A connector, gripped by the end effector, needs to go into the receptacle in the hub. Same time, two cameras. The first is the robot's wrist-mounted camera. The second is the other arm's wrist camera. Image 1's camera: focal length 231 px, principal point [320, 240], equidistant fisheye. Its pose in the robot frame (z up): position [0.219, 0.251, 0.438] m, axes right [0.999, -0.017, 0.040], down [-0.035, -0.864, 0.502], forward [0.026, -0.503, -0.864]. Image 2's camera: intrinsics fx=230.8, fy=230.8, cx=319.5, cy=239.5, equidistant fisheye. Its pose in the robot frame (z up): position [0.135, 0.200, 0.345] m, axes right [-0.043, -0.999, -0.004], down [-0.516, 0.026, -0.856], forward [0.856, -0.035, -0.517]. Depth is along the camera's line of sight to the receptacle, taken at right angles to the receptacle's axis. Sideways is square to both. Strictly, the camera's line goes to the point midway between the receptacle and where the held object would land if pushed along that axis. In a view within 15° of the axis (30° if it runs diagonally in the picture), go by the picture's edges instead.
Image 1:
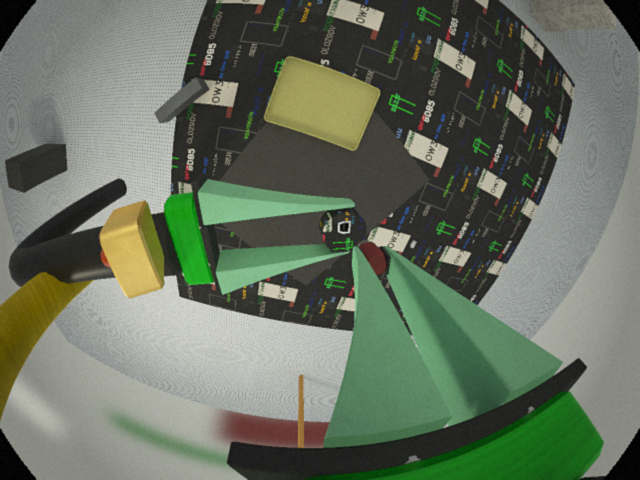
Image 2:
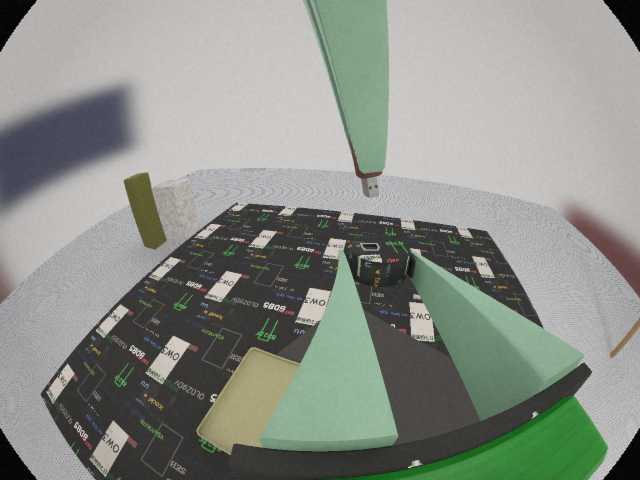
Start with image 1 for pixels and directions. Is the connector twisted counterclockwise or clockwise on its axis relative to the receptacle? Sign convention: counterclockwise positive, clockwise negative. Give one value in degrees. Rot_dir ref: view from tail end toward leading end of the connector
7.8
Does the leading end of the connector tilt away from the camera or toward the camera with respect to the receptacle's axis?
away
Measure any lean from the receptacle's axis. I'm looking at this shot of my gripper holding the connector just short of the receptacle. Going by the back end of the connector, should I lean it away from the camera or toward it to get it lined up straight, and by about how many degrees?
Away from the camera, 15.0°
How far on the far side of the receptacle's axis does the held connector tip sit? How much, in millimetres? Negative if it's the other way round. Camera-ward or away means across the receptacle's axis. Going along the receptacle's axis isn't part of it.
3.5
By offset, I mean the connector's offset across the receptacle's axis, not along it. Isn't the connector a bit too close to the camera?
No
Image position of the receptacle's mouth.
[344, 227]
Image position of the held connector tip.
[363, 245]
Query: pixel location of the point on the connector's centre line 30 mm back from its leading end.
[374, 262]
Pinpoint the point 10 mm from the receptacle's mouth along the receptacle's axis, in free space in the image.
[347, 233]
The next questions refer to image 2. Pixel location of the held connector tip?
[372, 194]
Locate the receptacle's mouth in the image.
[370, 246]
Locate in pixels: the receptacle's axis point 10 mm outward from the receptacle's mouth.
[371, 230]
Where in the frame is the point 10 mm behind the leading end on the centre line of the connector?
[369, 178]
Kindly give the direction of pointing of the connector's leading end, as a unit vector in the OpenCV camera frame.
[0.22, 0.84, 0.50]
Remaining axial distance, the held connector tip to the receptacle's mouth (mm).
29.0 mm
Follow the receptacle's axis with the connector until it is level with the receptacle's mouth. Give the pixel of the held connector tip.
[368, 242]
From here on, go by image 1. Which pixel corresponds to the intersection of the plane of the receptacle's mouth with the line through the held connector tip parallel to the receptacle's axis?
[351, 227]
